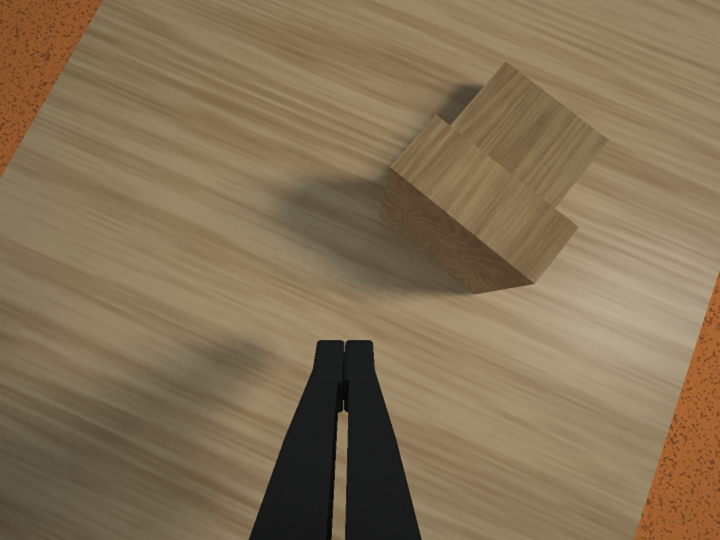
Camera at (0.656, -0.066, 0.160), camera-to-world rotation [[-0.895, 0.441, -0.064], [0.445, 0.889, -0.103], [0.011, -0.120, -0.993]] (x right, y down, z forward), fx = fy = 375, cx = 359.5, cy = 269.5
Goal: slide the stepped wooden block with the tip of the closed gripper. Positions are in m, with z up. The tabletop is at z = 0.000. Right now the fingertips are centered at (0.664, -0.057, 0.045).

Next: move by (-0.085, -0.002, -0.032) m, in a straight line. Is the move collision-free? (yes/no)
no

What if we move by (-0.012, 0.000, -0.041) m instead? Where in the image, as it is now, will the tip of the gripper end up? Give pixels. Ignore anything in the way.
(373, 332)

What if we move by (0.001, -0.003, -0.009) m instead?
(340, 346)
